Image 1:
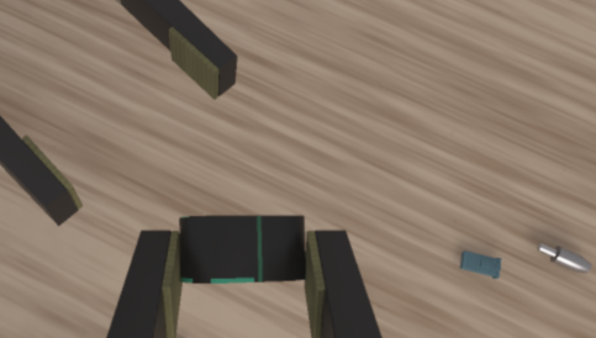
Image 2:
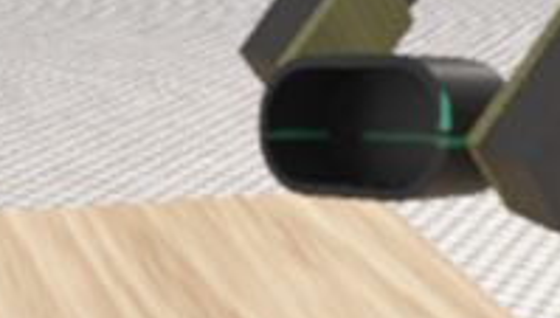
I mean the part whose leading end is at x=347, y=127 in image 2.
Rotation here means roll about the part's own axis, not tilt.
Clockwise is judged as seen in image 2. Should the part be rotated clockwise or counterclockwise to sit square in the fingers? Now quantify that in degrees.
clockwise, 16.6°
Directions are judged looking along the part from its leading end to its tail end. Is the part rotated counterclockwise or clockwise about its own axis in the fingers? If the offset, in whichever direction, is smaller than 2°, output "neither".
counterclockwise
